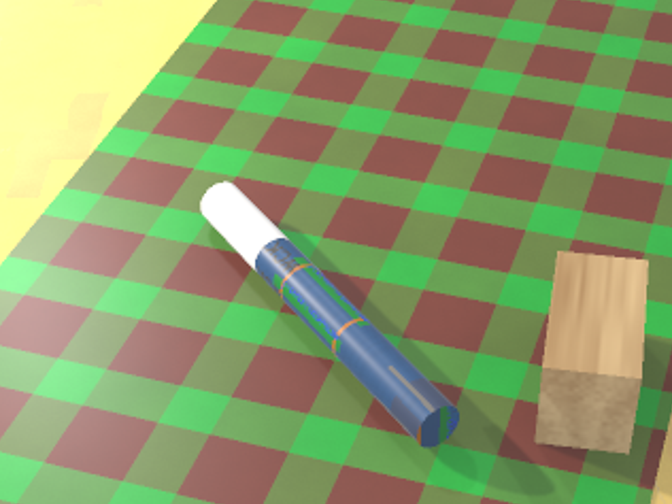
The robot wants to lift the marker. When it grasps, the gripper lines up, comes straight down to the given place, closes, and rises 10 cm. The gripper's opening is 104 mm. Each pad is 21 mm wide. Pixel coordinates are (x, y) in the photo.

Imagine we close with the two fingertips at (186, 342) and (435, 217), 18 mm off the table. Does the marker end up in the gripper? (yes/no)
no
